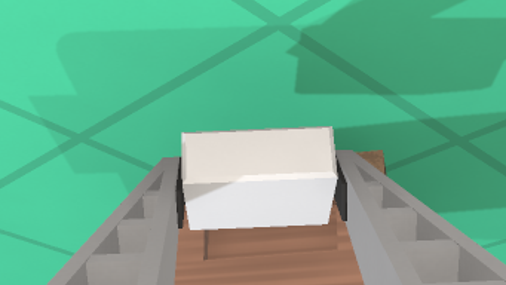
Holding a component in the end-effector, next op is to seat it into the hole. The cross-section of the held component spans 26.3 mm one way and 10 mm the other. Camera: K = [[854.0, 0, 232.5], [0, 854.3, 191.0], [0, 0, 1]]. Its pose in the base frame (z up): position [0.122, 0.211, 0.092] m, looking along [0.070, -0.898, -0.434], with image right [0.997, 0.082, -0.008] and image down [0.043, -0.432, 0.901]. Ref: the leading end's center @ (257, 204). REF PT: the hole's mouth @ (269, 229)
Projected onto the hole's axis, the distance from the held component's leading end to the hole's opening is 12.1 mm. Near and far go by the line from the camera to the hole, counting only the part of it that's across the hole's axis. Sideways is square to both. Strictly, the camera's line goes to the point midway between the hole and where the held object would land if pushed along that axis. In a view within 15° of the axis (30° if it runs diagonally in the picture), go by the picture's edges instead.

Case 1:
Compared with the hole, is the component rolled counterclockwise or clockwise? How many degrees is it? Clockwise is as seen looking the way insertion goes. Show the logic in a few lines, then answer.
Across its leading end, its midline runs from (193, 207) to (321, 202)
Matched to the hole, that would run from (193, 205) to (321, 204)
So it's rolled about 3° counterclockwise
So: counterclockwise, 3 deg
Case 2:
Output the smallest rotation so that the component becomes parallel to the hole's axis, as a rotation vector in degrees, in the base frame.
[-1, 0, 12]
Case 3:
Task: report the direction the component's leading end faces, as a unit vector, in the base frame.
[0.10, -0.99, -0.01]
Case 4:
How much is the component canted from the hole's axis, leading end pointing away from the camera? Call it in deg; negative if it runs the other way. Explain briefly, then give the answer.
Leading end at (257, 204)
20 mm back along its center line: (258, 157)
If it were straight, that would be at (234, 157)
The difference has a component of 9.3 px toward the camera
At about 4.99 px/mm, that's 9.3 / 4.99 = 1.9 mm
Its rear end leans asin(1.9 / 20) = 5° that way, so its leading end points away from the camera
So: 5
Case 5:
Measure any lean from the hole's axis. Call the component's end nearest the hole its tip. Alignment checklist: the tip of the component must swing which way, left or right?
right
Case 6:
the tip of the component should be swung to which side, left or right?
right
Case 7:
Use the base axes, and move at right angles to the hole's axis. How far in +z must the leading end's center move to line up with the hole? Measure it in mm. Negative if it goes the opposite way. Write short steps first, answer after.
Move right ≈ 0.0 mm, along [0.88, 0.28, -0.39]
Move away from the camera ≈ -0.1 mm, along [-0.37, -0.12, -0.92]
z: 0.0 × -0.39 + -0.1 × -0.92 = 0.1 mm
So: 0.1
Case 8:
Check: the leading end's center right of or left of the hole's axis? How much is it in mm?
0.0 mm
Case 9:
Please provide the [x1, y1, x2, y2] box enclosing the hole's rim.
[203, 198, 337, 260]
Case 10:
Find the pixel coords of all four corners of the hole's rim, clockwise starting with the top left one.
(204, 209), (335, 198), (337, 250), (203, 260)
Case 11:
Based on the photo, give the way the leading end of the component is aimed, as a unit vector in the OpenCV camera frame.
[0.02, 0.42, 0.91]
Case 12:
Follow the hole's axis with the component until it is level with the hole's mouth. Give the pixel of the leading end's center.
(269, 229)
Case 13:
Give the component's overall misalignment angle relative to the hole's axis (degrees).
12 deg
